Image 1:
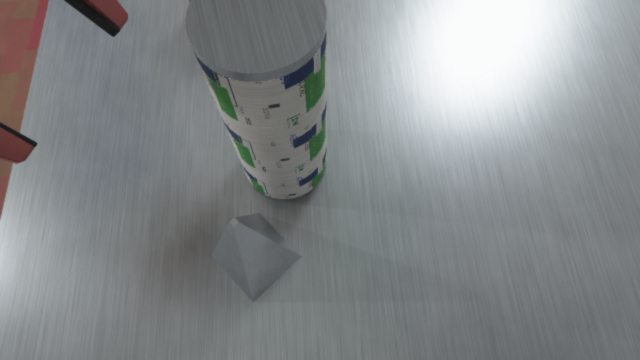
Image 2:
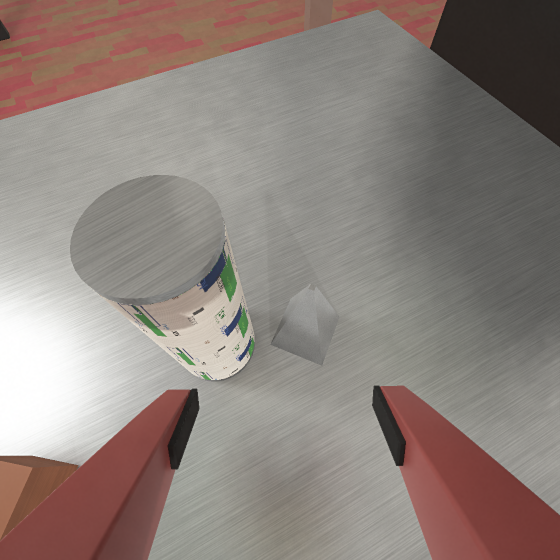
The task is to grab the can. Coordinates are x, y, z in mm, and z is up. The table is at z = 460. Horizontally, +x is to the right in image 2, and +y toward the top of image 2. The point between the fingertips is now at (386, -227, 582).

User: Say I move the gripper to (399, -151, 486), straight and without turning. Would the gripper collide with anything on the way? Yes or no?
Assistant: Yes
